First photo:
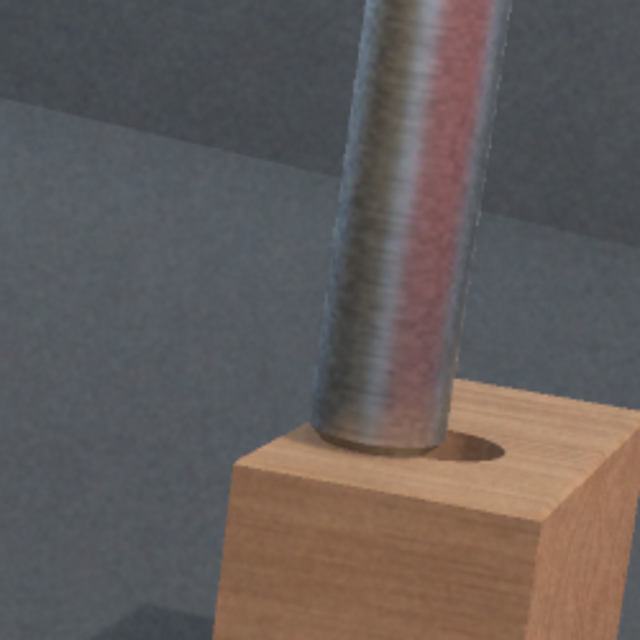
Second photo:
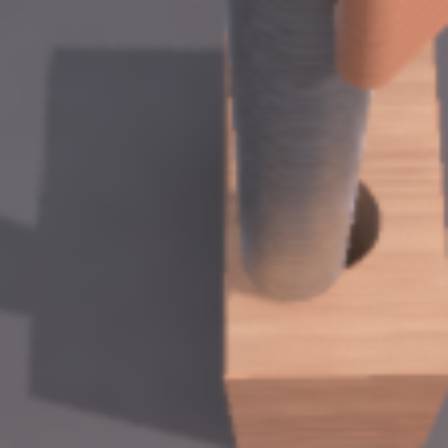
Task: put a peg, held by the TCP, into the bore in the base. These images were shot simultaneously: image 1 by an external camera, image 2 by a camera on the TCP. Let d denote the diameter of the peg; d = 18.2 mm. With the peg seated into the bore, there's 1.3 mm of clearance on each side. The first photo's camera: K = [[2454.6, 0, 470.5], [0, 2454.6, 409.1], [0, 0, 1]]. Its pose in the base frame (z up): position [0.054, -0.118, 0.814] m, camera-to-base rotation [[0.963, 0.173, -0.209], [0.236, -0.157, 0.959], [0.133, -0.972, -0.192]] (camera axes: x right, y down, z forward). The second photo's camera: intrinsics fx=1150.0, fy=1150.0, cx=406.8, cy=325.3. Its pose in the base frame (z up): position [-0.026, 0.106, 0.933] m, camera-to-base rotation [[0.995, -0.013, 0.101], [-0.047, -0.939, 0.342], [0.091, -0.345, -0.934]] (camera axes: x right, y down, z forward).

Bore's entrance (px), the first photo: (428, 442)
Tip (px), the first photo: (375, 442)
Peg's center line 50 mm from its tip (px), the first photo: (429, 62)
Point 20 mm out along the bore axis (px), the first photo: (448, 295)
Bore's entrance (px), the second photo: (323, 219)
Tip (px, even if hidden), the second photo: (293, 256)
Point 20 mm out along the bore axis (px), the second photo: (326, 166)
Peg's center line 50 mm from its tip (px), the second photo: (300, 115)
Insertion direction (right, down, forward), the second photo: [-0.09, 0.35, 0.93]
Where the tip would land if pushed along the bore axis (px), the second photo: (293, 257)
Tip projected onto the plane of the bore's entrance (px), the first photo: (374, 444)
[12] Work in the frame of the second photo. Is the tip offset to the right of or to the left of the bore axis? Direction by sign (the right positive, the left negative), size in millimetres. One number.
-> -5.2
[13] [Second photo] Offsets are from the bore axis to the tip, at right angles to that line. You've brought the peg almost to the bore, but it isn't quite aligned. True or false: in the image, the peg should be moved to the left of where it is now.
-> False
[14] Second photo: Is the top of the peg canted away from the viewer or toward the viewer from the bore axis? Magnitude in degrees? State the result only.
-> Toward, 1°
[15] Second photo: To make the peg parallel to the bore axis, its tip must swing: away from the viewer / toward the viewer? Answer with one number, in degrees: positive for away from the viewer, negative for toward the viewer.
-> -1
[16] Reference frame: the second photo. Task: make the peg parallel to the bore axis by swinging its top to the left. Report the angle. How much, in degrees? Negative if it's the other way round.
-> 1
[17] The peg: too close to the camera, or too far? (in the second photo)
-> Too close
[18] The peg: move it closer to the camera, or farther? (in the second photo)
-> Farther
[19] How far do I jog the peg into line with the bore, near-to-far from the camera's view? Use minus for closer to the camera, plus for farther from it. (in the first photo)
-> +5.9 mm
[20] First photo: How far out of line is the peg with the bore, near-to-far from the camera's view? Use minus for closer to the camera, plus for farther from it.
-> -5.9 mm
